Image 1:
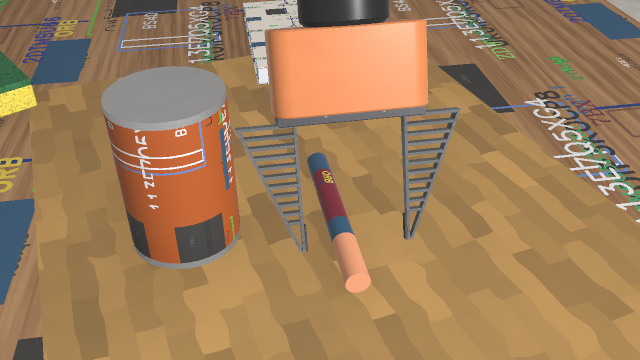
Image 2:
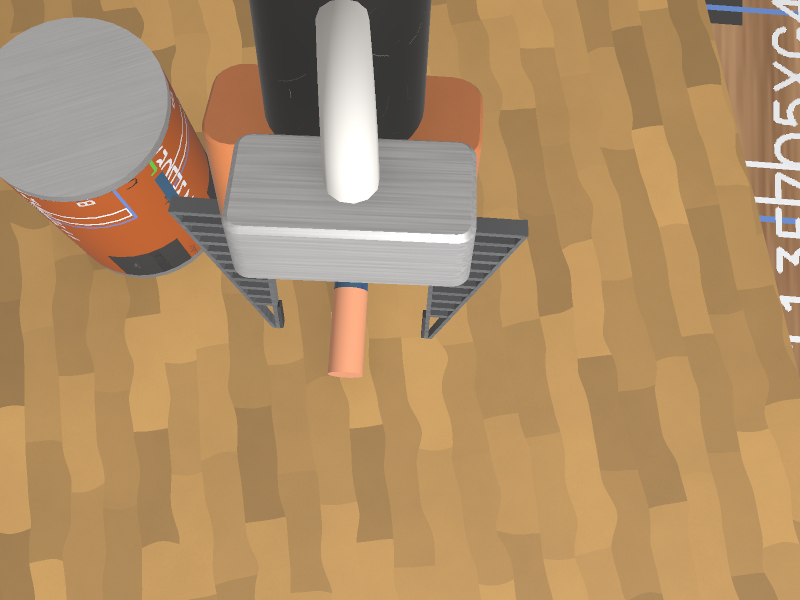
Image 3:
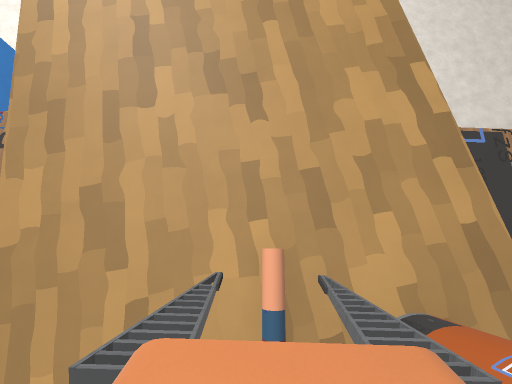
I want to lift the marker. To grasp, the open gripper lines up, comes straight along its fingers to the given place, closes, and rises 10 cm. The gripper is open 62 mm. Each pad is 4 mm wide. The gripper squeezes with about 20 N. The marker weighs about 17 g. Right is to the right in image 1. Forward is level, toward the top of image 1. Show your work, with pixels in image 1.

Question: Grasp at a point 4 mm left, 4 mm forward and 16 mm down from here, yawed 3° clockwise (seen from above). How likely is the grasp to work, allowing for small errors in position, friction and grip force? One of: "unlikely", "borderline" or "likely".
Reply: Open fingertips: [301, 263] and [396, 254]
Their height above the table: 7 mm
Way in: clear.
The fingers overlap it by 10 mm from their tips.
Width at the pads: 16 mm
Once gripped, the pads press on it about 5° from head-on.
Weight: about 17 g
Center of mass: [335, 214]
The pads can hold that.
Answer: likely
